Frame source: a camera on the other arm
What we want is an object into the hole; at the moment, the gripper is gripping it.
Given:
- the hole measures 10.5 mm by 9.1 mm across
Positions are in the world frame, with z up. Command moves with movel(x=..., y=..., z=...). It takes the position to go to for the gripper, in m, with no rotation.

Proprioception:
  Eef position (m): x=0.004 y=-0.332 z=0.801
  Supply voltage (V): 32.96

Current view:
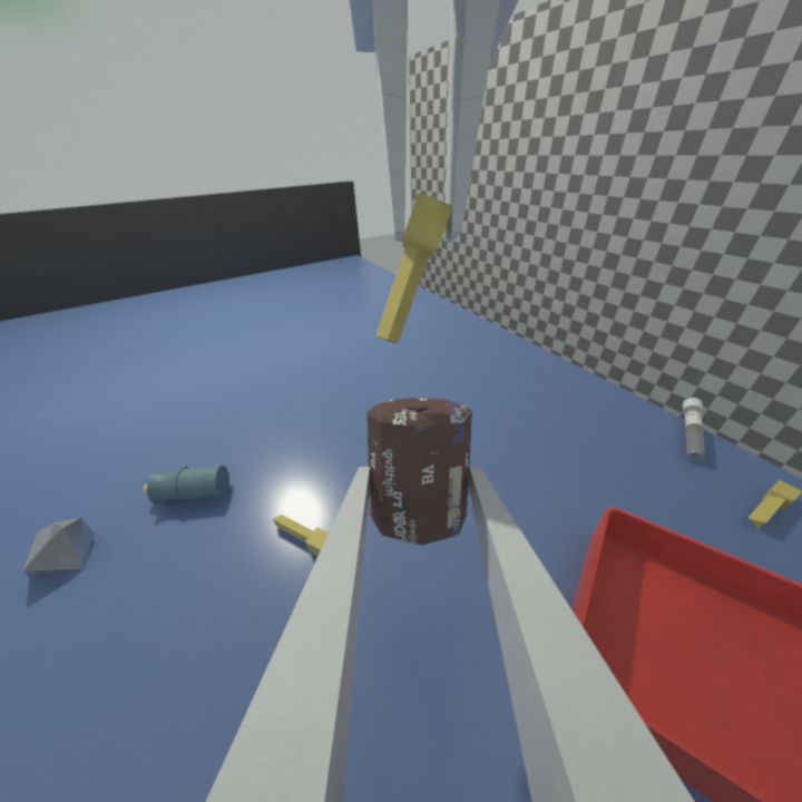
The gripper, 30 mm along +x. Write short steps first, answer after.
Now at x=0.004 y=-0.332 z=0.801
Move by x=0.030 y=0.000 z=0.000
x: 0.004 + 0.030 = 0.034
y: -0.332 + 0.000 = -0.332
z: 0.801 + 0.000 = 0.801
Final answer: movel(x=0.034, y=-0.332, z=0.801)
